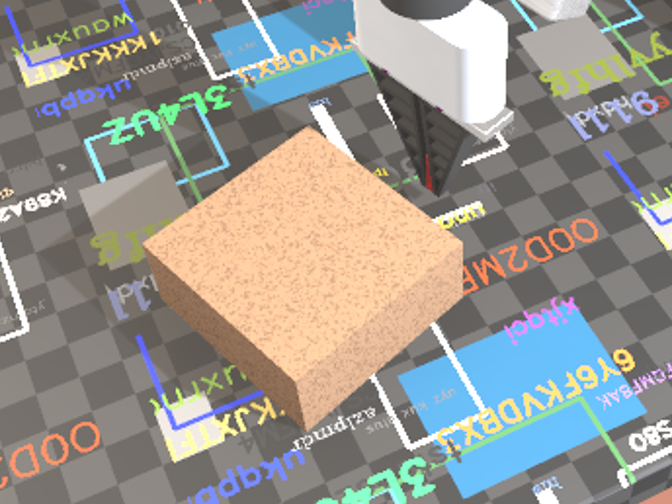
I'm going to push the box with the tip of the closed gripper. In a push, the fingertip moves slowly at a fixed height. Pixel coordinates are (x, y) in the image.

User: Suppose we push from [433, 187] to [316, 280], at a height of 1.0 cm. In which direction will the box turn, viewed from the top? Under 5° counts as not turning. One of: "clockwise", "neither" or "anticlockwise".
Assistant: neither

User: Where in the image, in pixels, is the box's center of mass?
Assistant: [307, 271]

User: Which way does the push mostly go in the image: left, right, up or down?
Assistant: left
